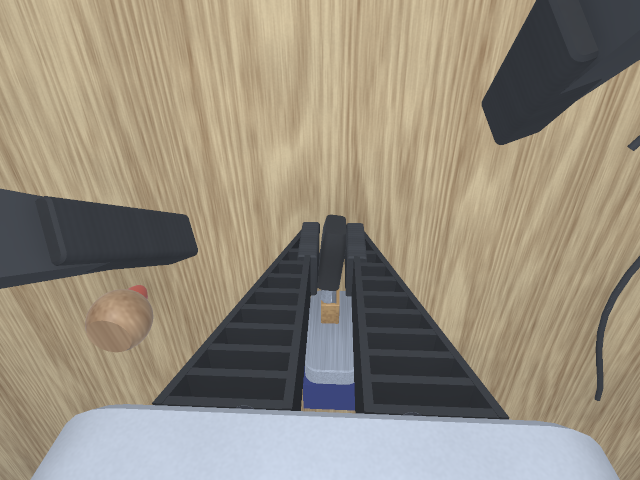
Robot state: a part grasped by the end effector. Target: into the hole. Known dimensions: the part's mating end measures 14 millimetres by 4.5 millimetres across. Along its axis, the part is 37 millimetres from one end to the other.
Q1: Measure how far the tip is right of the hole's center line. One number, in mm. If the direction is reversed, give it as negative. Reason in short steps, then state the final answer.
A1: Tip at [325, 293], hole at [330, 292]
Gap along the axis ≈ 0.8 mm
Pushed straight in, it lands at [325, 294]
Its miss has a component of 4.8 px left
Scale that way ≈ 2.16 px/mm
Offset = 4.8 / 2.16 = 2.2 mm
Final answer: -2.2
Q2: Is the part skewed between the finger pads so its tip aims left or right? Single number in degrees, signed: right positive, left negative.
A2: -6
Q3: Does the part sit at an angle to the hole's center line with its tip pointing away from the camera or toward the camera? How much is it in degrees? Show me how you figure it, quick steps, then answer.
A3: If it were straight, the part would be seen about 50° from end-on
It's seen about 50° from end-on
Its back end leans 50 - 50 = 0°
Final answer: 0°
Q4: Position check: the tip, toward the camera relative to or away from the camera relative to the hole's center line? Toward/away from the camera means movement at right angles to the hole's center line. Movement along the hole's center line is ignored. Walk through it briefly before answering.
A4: Tip at [325, 293], hole at [330, 292]
Gap along the axis ≈ 0.8 mm
Pushed straight in, it lands at [325, 294]
Its miss has a component of 2.6 px toward the camera
Scale that way ≈ 1.41 px/mm
Offset = 2.6 / 1.41 = 1.8 mm
Final answer: Toward
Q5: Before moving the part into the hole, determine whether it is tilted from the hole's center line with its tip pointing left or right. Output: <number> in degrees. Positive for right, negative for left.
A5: -6
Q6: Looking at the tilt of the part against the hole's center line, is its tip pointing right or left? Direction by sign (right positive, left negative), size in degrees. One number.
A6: -6
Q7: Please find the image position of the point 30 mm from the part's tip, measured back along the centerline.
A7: [334, 238]
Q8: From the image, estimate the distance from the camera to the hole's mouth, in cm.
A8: 18.3 cm
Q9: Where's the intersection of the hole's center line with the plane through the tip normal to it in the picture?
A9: [330, 290]
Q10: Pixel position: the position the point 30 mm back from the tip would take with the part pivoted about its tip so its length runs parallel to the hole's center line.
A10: [326, 238]
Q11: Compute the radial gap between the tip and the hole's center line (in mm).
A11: 2.9 mm
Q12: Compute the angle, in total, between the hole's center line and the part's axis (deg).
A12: 6°
